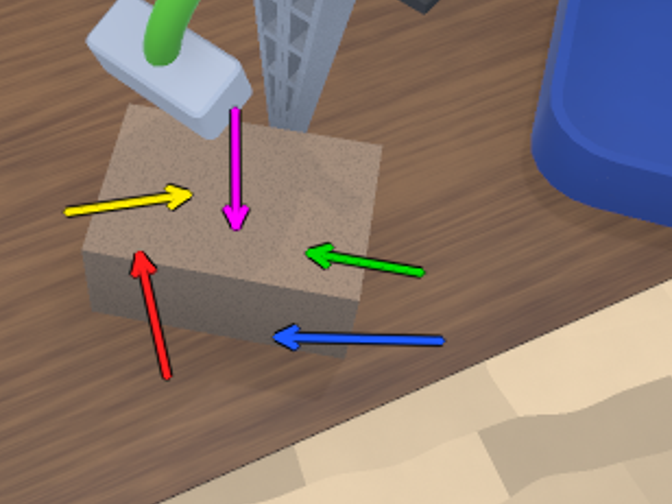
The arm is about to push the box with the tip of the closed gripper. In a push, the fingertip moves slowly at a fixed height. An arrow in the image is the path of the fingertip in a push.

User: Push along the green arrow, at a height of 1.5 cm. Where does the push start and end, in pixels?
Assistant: From (420, 272) to (310, 253)

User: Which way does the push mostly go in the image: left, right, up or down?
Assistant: left

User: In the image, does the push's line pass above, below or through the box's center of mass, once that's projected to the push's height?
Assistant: Through it

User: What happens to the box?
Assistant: It slides along with almost no turn.
